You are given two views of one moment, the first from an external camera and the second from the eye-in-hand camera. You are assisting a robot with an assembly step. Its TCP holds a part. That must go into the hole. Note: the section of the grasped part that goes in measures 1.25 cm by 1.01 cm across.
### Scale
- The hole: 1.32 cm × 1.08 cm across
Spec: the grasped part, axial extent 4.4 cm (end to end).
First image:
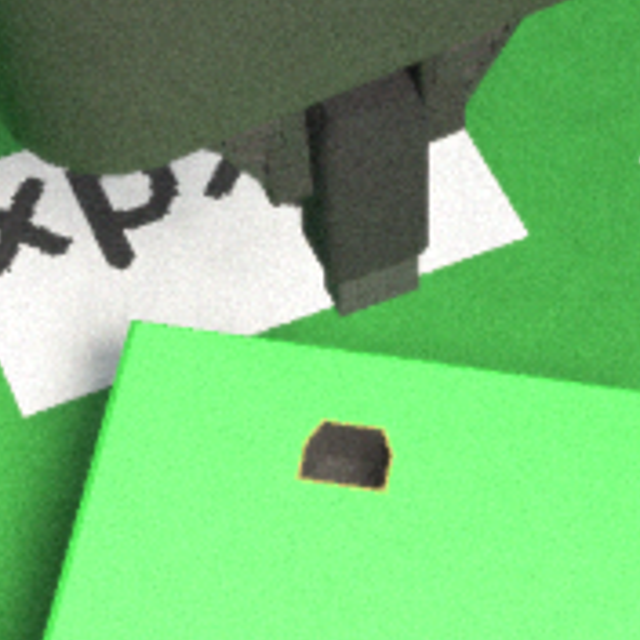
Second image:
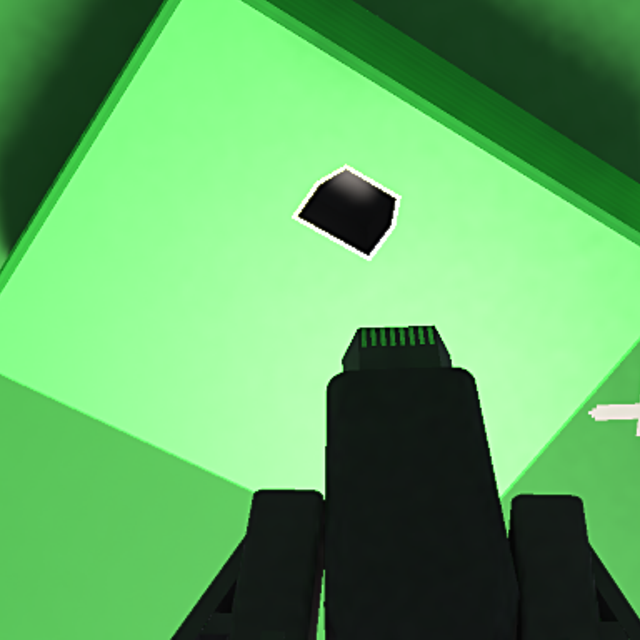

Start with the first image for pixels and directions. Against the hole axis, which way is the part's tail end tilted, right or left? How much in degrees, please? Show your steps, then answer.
Tip at (365, 278)
30 mm back along its center line: (362, 147)
If it were straight, that would be at (362, 147)
The difference has a component of 0.0 px left
At about 7.31 px/mm, that's 0.0 / 7.31 = 0.0 mm
Its tail end leans asin(0.0 / 30) = 0° that way
Final answer: 0 deg
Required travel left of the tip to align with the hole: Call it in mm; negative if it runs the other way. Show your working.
Tip at (365, 278), hole at (347, 454)
Gap along the axis ≈ 41.5 mm
Pushed straight in, it lands at (369, 437)
Its miss has a component of 22.9 px right
Scale that way ≈ 6.46 px/mm
Offset = 22.9 / 6.46 = 3.5 mm
Final answer: +3.5
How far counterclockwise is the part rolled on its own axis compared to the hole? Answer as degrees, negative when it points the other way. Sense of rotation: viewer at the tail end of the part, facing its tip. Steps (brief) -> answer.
Across its tip, its midline runs from (326, 292) to (405, 263)
Matched to the hole, that would run from (323, 272) to (408, 284)
So it's rolled about 34° counterclockwise
Final answer: +34
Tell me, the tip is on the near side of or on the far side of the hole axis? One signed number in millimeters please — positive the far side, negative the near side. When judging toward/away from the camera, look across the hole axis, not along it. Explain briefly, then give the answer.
The first image: tip at (365, 278), hole at (347, 454)
The second image: tip at (396, 362), hole at (352, 210)
Let g be the gap along the axis, d the offset away from the first image's camera, and s the offset to the right in the first image
s ≈ 3.5 mm
In the first image it looks 25.3 mm out along the axis: 0.55 g + 0.84 d - 0.01 s = 25.3
In the second image it looks 17.8 mm out along the axis: 0.46 g - 0.81 d + 0.36 s = 17.8
Solving: g = 41.4 mm, d = 3.1 mm
Final answer: +3.1
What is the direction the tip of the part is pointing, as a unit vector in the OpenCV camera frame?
[0.08, 0.66, 0.75]
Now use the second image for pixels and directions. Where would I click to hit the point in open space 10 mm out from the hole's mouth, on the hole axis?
(353, 242)
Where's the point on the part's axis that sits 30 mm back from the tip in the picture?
(414, 561)
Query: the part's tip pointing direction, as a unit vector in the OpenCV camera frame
[-0.07, -0.40, 0.92]
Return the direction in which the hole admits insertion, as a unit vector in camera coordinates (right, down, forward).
[-0.07, -0.40, 0.92]
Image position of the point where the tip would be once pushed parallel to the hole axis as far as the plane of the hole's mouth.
(381, 201)
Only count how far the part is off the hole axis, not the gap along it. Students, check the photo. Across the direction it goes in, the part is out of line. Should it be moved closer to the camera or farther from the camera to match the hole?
Farther
